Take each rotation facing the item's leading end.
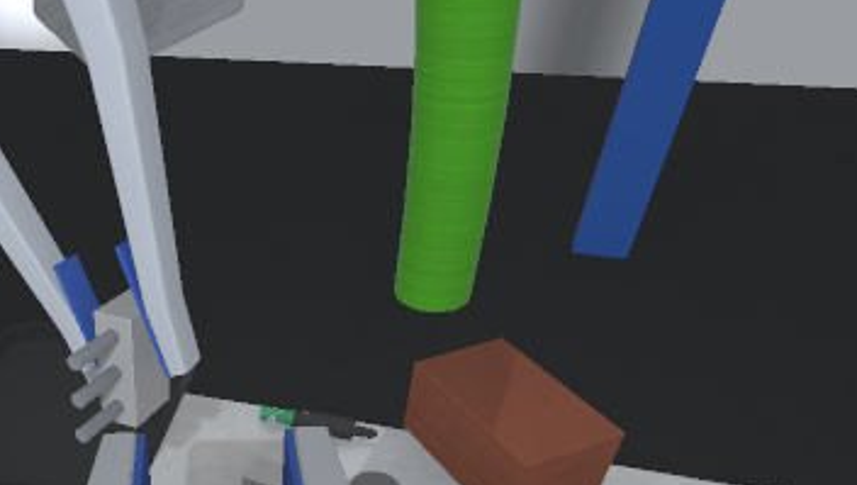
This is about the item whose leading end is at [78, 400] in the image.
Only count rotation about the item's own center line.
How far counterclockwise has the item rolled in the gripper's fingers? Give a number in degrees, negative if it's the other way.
-22

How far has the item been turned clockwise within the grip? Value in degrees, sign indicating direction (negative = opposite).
22
